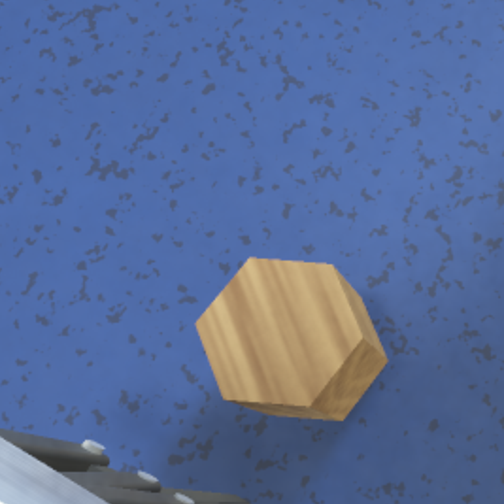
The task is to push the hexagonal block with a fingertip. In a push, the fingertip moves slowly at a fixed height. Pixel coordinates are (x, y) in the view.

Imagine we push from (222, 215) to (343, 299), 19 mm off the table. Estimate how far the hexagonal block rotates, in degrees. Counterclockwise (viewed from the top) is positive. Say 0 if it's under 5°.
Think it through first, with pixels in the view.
In the view, it goes mostly right.
The center of mass is at (298, 343).
The push's line passes above the center of mass.
Pushing right, above the center of mass, turns it clockwise.
Answer: -43
